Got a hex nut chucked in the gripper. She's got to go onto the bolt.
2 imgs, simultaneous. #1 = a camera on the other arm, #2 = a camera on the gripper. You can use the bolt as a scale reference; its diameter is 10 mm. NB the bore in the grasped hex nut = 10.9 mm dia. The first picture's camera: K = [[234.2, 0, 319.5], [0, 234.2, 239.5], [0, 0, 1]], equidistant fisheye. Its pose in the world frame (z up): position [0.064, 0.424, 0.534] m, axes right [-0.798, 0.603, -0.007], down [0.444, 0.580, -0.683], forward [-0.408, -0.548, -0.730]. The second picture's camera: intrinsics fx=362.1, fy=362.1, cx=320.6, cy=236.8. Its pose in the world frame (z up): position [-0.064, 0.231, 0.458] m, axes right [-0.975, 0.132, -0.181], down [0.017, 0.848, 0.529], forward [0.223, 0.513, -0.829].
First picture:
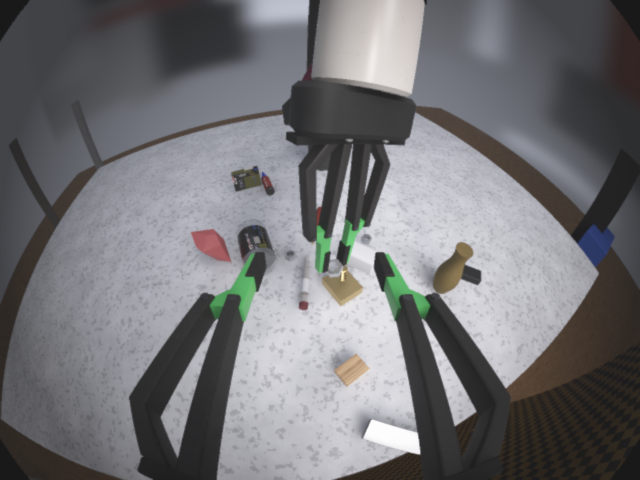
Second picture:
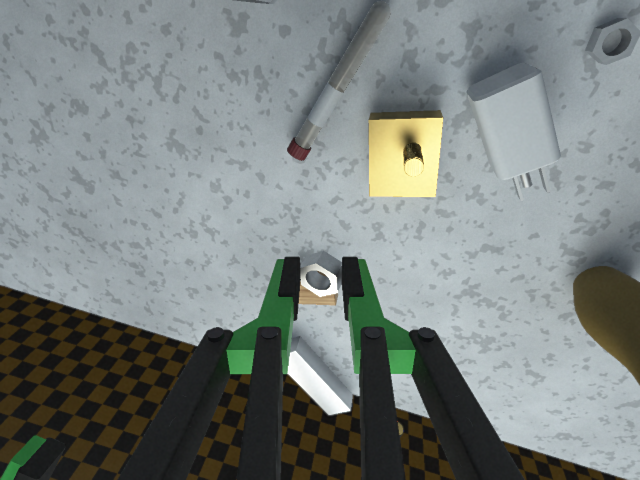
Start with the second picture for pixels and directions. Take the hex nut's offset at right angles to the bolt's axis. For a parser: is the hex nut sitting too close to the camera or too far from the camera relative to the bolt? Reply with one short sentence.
It is too far from the camera.

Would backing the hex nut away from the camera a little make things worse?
Yes

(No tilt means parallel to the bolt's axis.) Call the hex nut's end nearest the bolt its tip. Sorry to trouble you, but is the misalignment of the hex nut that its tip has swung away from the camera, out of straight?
No

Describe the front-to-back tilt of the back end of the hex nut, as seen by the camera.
Leaning away from the camera

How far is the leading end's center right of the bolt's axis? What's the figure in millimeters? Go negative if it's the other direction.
-33.4

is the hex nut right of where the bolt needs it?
no

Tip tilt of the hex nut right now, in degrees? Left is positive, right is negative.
-10°

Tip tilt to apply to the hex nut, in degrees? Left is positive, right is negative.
+10°
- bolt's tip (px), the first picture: [344, 268]
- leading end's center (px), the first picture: [334, 270]
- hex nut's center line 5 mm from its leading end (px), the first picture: [333, 267]
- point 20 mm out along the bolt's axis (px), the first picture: [345, 258]
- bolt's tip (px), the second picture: [413, 167]
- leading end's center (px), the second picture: [325, 267]
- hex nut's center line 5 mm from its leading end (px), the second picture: [321, 274]
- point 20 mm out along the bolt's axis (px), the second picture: [415, 184]
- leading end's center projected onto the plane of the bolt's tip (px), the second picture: [341, 209]
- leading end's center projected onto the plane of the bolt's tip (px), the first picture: [332, 294]

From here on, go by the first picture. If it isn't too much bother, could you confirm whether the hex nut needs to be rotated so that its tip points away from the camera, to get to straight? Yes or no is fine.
No
